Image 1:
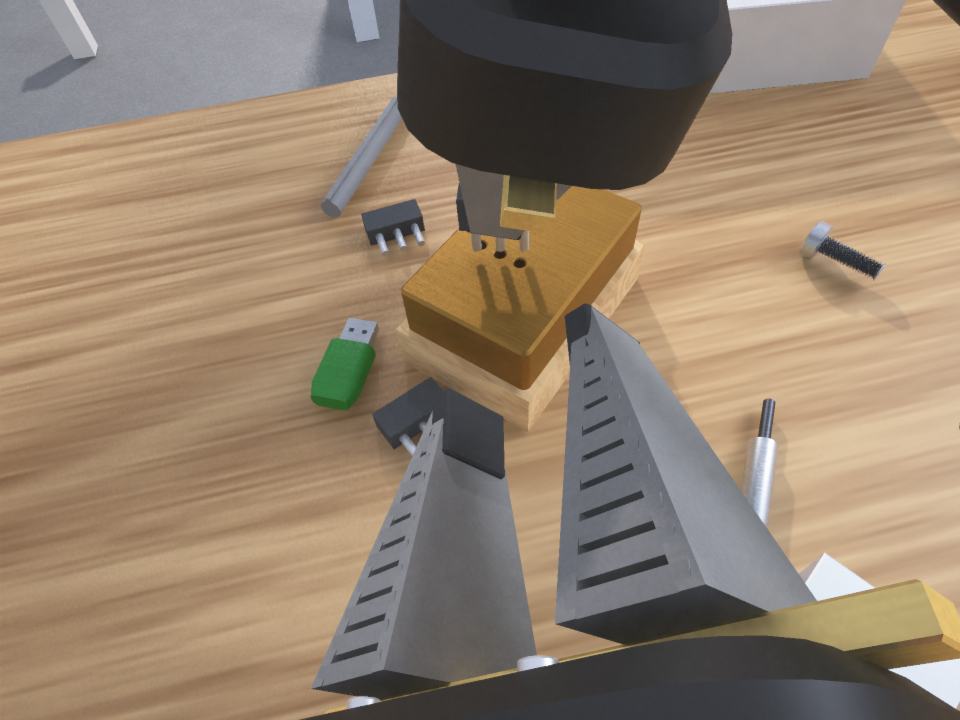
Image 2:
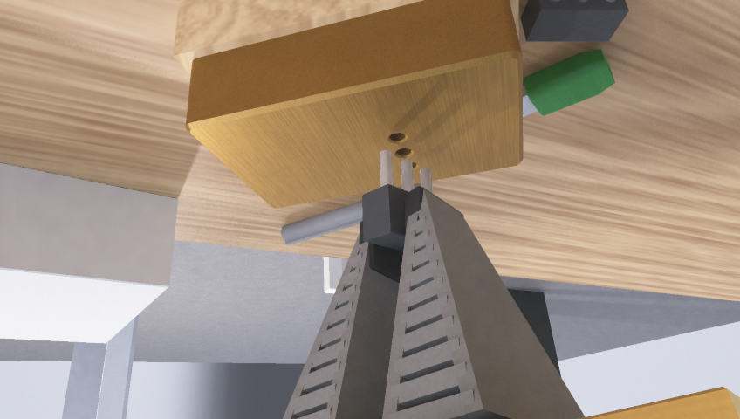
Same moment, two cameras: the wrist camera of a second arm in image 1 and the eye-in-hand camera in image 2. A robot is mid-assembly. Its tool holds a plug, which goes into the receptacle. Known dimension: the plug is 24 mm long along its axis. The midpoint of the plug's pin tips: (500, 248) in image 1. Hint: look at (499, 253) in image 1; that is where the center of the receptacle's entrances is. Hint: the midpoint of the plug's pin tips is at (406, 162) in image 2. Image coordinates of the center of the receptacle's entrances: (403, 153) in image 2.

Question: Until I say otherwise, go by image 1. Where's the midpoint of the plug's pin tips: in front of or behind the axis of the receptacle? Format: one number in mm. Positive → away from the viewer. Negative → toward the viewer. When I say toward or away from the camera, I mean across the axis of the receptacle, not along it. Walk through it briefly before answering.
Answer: Image 1: leading end at (500, 248), receptacle at (499, 253)
Image 2: leading end at (406, 162), receptacle at (403, 153)
Let g be the gap along the axis, d the offset away from image 1's camera, and s the offset to the right in image 1
s ≈ 0.3 mm
In image 1 it looks 1.6 mm out along the axis: 0.7 g + 0.72 d = 1.6
In image 2 it looks 0.4 mm across the axis (right is positive): -0.72 d - 0.69 s = 0.4
Solving: g = 3.2 mm, d = -0.8 mm
Final answer: -0.8
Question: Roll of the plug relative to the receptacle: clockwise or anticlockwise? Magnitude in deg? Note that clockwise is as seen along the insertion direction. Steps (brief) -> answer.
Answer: Across its leading end, its midline runs from (472, 248) to (528, 248)
Matched to the receptacle, that would run from (477, 239) to (524, 258)
So it's rolled about 30° anticlockwise
Final answer: Anticlockwise, 30 deg
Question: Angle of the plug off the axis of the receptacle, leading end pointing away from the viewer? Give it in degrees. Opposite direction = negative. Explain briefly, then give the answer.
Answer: If it were straight, the plug would be seen about 44° from end-on
It's seen about 48° from end-on
Its tail end leans 48 - 44 = 4° away from the viewer, so its leading end points toward the viewer
Final answer: -4
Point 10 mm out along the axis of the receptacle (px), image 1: (499, 232)
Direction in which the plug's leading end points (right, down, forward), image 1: [0.07, 0.62, 0.78]
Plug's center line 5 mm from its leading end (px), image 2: (407, 179)
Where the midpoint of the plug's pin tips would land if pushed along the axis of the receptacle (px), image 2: (405, 151)
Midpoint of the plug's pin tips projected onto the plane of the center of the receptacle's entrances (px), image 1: (500, 255)
